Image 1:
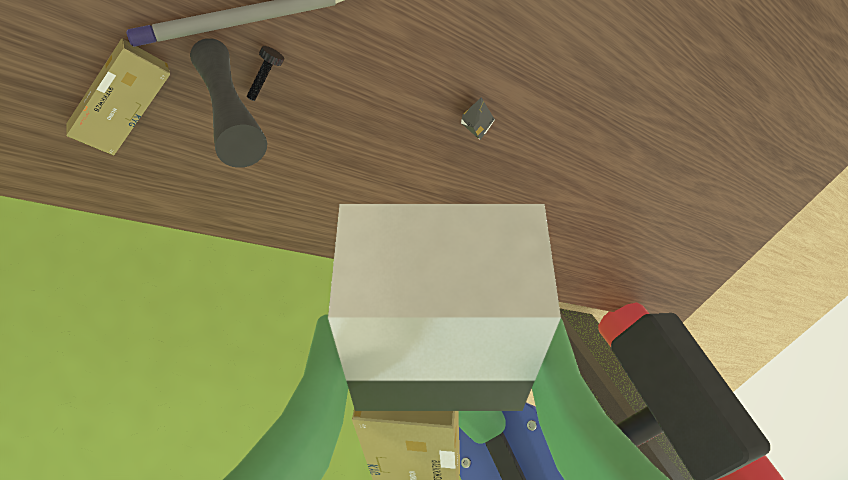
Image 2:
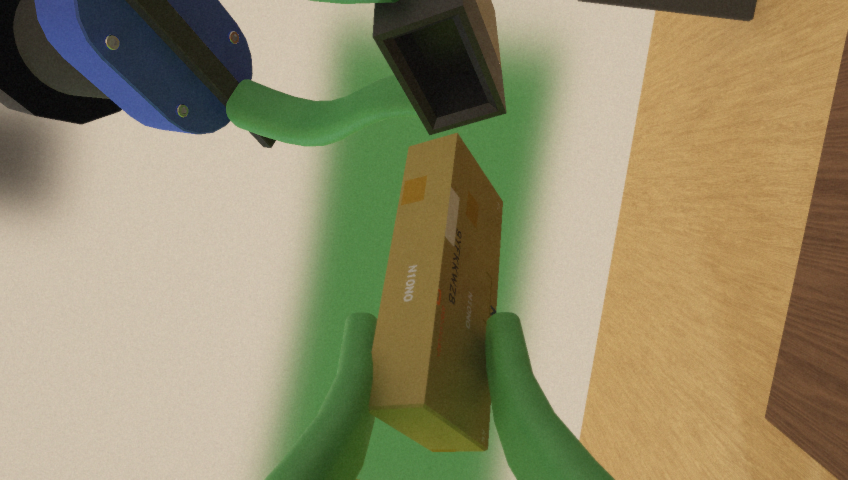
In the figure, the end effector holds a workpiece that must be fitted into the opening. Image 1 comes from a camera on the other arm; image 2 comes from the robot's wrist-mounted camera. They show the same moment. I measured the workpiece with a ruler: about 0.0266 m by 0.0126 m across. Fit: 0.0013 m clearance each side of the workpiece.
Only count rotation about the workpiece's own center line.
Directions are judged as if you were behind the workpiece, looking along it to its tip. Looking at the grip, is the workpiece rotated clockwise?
No

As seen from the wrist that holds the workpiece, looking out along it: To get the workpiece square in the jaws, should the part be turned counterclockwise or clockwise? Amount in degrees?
Clockwise, 29.1 degrees

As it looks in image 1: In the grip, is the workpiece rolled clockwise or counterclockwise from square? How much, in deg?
Clockwise, 29.1 degrees

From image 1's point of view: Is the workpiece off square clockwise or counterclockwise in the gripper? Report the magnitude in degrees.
Clockwise, 29.1 degrees
